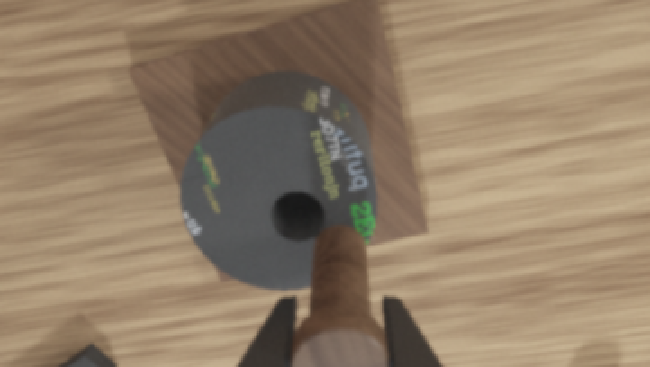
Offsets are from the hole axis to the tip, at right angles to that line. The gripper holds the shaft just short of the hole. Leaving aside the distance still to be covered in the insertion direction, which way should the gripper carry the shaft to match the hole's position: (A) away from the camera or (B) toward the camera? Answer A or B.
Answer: B
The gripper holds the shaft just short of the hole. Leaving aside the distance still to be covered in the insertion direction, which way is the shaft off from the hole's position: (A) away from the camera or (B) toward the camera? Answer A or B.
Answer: A
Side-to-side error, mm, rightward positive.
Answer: 13.4 mm
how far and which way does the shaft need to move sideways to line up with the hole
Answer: 13.4 mm left
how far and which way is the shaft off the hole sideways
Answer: 13.4 mm right
